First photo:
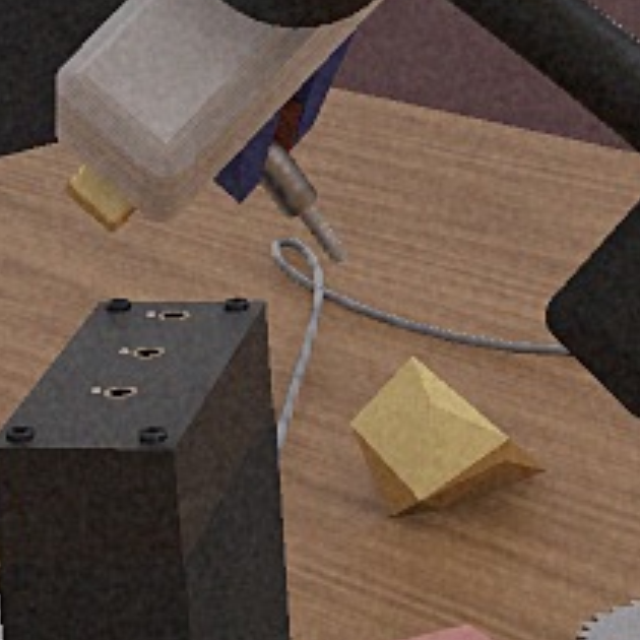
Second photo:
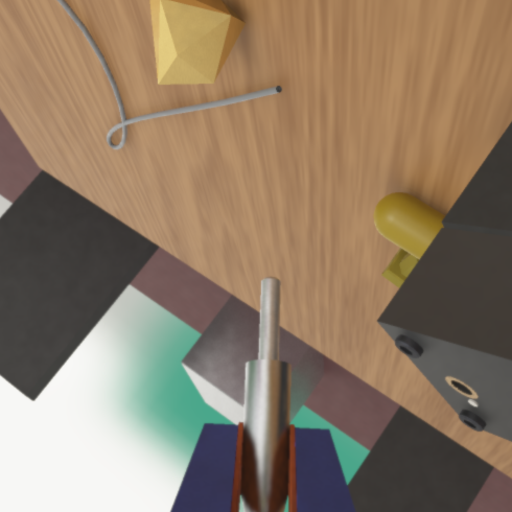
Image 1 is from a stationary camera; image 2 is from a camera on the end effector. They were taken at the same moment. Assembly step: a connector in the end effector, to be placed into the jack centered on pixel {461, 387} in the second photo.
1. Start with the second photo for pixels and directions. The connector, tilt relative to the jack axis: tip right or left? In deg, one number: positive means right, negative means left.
-34

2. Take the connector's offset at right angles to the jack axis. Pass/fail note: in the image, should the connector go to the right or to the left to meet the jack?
To the right

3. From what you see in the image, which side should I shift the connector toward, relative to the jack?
The right

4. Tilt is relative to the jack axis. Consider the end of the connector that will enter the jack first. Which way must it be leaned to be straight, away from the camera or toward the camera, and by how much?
Toward the camera, 2°

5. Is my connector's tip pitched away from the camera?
Yes.
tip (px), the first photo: (340, 259)
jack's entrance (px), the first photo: (174, 315)
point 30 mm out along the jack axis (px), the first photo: (163, 181)
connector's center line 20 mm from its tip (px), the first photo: (295, 196)
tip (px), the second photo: (271, 278)
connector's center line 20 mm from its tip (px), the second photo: (268, 374)
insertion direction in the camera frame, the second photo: [0.60, -0.76, 0.26]
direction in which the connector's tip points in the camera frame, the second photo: [0.06, -0.93, 0.36]
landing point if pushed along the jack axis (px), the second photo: (282, 264)
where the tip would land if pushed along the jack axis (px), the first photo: (341, 276)
